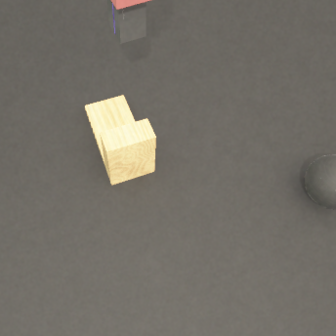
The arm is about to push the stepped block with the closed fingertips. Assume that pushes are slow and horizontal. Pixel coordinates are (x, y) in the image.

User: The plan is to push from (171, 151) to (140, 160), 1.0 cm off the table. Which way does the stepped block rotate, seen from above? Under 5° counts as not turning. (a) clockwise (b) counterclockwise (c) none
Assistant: a
